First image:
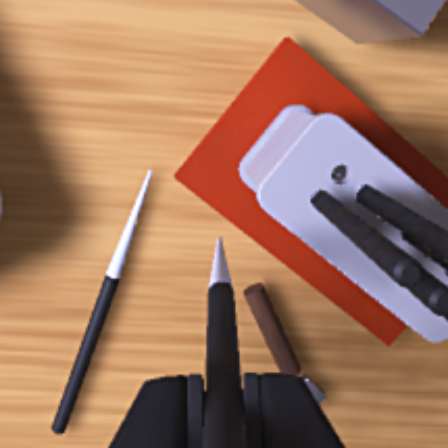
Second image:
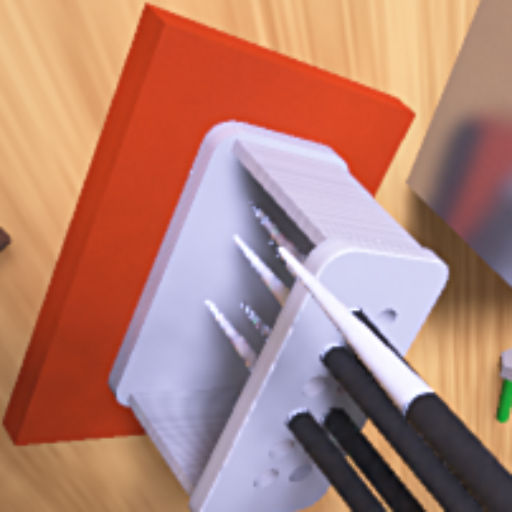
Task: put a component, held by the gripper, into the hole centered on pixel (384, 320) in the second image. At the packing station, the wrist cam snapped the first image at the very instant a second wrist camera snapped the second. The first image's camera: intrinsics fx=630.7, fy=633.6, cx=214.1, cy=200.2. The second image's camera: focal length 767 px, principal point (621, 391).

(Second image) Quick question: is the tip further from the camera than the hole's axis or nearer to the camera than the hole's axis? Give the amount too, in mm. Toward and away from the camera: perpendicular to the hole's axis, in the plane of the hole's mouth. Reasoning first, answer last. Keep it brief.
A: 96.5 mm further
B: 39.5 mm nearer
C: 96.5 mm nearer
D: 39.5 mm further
The second image: tip at (280, 249), hole at (384, 320)
The first image: tip at (219, 238), hole at (341, 174)
Let g be the gap along the axis, d the offset away from the second image's camera, and s the offset to the right in the second image
s ≈ -6.0 mm
In the second image it looks -20.0 mm out along the axis: 0.8 g + 0.6 d + 0.01 s = -20.0
In the first image it looks 33.3 mm across the axis (down is positive): -0.74 d - 0.68 s = 33.3
Solving: g = 4.7 mm, d = -39.5 mm
Final answer: B
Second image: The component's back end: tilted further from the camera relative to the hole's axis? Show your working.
If it were straight, the component would be seen about 46° from end-on
It's seen about 41° from end-on
Its back end leans 46 - 41 = 5° nearer to the camera, so its tip points further from the camera
Final answer: no
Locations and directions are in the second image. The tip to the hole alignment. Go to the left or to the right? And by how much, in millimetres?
right, 6.0 mm
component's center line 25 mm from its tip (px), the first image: (220, 266)
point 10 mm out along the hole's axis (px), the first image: (351, 180)
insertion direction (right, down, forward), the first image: [-0.08, -0.21, 0.97]
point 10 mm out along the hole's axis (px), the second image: (410, 348)
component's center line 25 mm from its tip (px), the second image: (355, 333)
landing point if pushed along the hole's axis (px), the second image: (267, 233)
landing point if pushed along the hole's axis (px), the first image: (218, 234)
